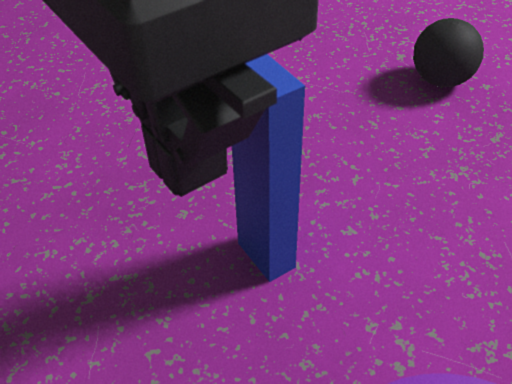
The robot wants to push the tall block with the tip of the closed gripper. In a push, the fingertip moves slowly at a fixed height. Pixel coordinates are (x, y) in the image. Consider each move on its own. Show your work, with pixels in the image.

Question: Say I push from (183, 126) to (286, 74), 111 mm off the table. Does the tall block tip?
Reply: Center of mass: (265, 178)
The push is 111 mm up, and the edge of the base is 8 mm past the center of mass.
Tipping takes table friction over about 0.1, and most tables have more.
Answer: Yes

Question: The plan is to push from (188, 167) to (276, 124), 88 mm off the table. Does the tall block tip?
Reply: Center of mass: (265, 178)
The push is 88 mm up, and the edge of the base is 8 mm past the center of mass.
Tipping takes table friction over about 0.1, and most tables have more.
Answer: Yes
